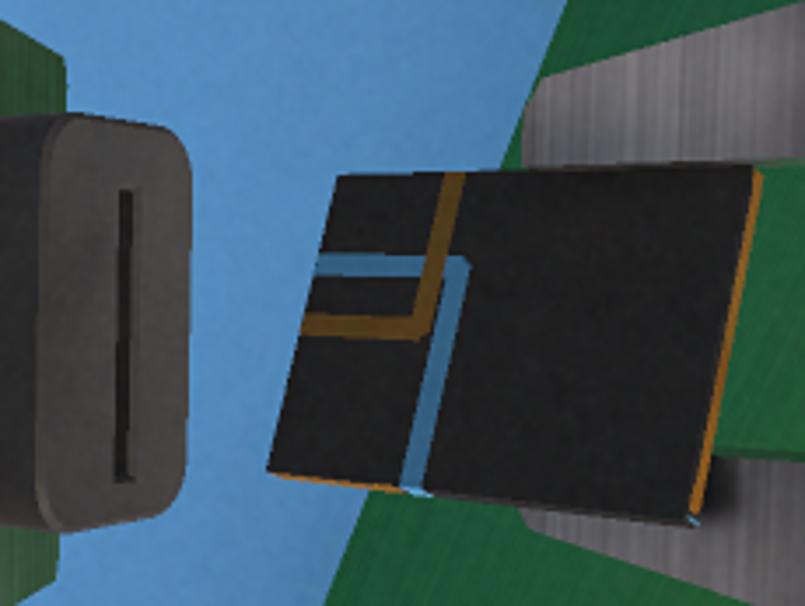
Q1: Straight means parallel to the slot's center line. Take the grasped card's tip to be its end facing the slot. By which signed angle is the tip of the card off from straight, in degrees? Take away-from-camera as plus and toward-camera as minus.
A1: +9°
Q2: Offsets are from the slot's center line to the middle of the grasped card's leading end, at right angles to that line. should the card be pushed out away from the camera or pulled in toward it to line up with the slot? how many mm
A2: pushed out away from the camera, 5.4 mm
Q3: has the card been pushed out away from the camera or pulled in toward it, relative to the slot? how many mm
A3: pulled in toward the camera, 5.4 mm
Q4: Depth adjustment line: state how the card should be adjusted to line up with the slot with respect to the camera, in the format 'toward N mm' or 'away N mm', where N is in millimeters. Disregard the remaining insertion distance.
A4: away 5.4 mm
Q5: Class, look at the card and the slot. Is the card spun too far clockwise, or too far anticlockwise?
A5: clockwise
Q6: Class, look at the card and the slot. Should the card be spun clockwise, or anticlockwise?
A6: anticlockwise
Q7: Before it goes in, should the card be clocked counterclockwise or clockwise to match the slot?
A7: counterclockwise
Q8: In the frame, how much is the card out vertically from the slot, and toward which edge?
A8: 1.1 mm, toward the top edge
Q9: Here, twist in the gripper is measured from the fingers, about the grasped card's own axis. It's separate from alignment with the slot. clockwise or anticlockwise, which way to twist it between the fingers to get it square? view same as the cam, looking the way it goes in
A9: anticlockwise
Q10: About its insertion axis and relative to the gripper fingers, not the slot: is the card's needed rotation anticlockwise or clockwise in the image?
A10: anticlockwise
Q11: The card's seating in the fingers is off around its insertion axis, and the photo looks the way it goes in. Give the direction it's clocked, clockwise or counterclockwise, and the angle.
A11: clockwise, 20°
